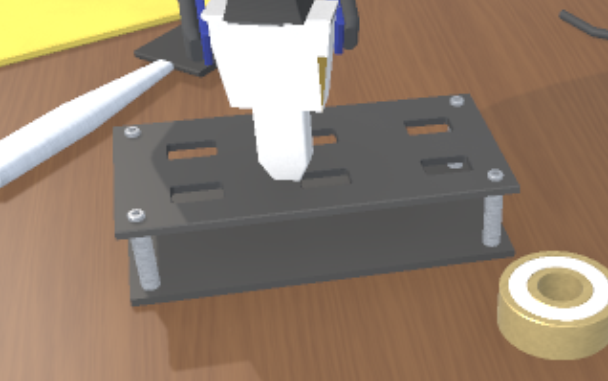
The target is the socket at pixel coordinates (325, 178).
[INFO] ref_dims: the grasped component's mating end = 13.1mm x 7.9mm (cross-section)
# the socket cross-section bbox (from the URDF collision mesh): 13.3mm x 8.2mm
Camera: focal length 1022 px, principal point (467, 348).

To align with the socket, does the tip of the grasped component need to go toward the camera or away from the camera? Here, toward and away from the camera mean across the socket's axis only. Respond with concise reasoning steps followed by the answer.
Leading end at (288, 175), socket at (325, 178)
Gap along the axis ≈ 2.8 mm
Pushed straight in, it lands at (289, 184)
Its miss has a component of 4.6 px toward the camera
Scale that way ≈ 2.04 px/mm
Offset = 4.6 / 2.04 = 2.3 mm
So: away

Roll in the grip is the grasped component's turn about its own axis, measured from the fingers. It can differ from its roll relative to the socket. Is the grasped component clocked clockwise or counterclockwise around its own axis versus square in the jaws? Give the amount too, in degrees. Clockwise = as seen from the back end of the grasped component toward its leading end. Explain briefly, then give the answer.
Across its leading end, its midline runs from (274, 175) to (301, 176)
Square in the fingers, that would run from (274, 177) to (301, 174)
So it's rolled about 18° clockwise
So: clockwise, 18 degrees

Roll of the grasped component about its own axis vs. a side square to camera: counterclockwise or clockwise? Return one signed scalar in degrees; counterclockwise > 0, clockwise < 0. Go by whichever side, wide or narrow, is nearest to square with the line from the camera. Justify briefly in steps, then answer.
Across its leading end, its midline runs from (274, 175) to (301, 176)
Square to the camera, that would run from (274, 176) to (302, 174)
So it's rolled about 14° clockwise
So: -14

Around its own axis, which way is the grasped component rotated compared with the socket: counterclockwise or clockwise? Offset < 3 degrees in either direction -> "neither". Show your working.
Across its leading end, its midline runs from (274, 175) to (301, 176)
Matched to the socket, that would run from (274, 177) to (301, 174)
So it's rolled about 18° clockwise
So: clockwise

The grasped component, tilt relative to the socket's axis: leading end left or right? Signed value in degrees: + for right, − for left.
1

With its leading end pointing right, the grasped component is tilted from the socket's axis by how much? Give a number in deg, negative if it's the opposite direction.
1
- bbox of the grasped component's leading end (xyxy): [273, 170, 303, 180]
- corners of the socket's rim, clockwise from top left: (298, 172), (347, 167), (352, 183), (302, 189)
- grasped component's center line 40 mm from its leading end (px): (273, 30)
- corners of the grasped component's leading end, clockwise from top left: (276, 170), (303, 172), (300, 180), (273, 179)
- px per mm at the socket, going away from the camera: 2.0
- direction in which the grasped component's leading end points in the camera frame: [-0.02, 0.76, 0.65]
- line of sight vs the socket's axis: 58 degrees
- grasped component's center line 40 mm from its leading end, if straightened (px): (274, 31)
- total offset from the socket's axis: 10.0 mm
